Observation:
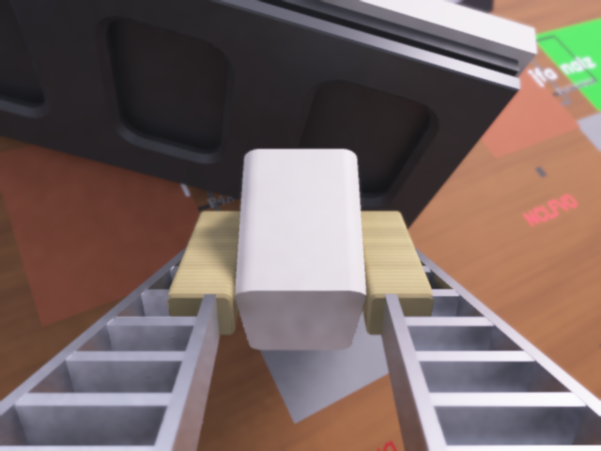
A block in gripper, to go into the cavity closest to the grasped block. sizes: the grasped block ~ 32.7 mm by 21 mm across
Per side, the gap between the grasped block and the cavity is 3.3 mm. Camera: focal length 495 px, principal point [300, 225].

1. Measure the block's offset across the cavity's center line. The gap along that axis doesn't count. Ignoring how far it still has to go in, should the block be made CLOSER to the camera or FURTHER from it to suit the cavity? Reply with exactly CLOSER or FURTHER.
FURTHER
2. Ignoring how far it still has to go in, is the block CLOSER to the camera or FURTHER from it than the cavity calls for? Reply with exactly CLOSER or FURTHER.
CLOSER
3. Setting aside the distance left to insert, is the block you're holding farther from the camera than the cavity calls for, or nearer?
Nearer
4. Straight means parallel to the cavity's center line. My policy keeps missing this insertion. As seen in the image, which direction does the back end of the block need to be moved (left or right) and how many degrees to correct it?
Left, 10.4 degrees
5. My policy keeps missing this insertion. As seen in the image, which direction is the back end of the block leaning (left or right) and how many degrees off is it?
Right, 10.4 degrees
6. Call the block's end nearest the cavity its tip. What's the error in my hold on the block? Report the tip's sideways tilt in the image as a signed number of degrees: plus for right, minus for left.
-10.4°
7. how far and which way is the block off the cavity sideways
10 mm left
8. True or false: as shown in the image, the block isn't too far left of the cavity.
False
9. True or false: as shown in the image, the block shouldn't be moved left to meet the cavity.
True
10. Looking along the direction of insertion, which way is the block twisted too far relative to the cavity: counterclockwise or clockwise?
counterclockwise
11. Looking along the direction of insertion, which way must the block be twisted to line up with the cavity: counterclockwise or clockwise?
clockwise
